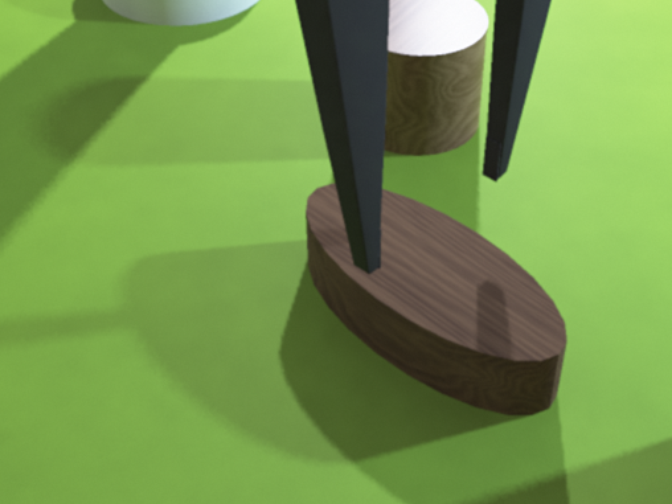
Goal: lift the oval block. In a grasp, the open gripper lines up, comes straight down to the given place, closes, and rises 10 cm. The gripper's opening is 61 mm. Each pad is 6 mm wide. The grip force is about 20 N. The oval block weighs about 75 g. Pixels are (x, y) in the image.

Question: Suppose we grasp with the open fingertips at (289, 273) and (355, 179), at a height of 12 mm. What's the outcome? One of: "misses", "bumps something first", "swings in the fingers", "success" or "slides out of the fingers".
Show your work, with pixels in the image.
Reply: Way in: clear.
The fingers overlap it by 15 mm from their tips.
They meet a corner or a slope.
That's too steep for friction to hold.
Answer: slides out of the fingers
